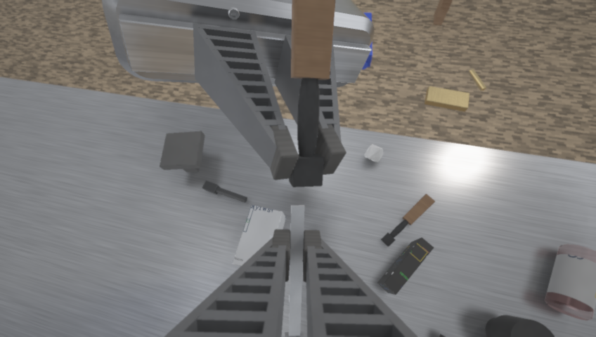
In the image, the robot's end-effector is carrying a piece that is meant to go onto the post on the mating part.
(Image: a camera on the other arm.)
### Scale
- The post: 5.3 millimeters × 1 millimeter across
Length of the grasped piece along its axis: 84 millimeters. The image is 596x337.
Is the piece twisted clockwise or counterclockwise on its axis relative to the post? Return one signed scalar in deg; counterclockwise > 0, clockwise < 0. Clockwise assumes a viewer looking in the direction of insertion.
8.4
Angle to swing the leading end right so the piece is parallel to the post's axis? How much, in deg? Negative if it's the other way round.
0.6
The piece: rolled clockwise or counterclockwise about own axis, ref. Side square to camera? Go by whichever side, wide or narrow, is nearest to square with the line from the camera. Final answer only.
counterclockwise
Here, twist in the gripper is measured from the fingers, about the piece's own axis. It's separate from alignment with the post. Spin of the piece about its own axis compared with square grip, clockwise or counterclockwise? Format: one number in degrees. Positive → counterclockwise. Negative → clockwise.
-10.8
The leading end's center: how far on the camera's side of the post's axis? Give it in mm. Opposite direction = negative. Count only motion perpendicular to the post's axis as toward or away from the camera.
-2.5
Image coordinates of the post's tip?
(297, 205)
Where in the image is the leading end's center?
(305, 183)
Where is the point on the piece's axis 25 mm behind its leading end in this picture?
(308, 120)
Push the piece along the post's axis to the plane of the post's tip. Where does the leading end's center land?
(304, 203)
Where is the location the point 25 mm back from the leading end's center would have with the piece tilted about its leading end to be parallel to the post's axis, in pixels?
(307, 120)
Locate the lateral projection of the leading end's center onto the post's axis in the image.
(298, 185)
